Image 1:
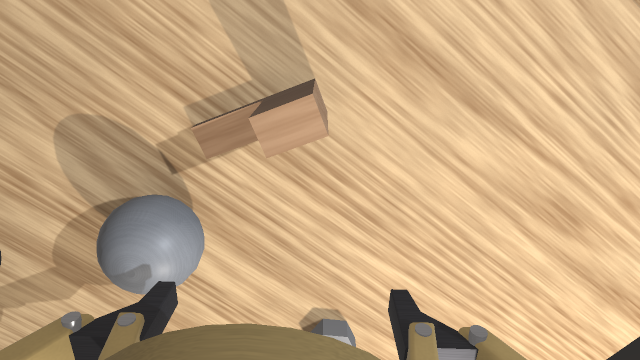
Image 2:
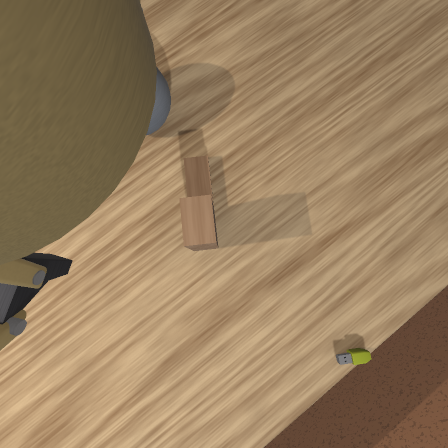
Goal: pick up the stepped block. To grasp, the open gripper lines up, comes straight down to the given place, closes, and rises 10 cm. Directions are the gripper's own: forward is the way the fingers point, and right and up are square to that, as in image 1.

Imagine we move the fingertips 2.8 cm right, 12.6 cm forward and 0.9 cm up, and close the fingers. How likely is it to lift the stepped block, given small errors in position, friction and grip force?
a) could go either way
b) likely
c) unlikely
c
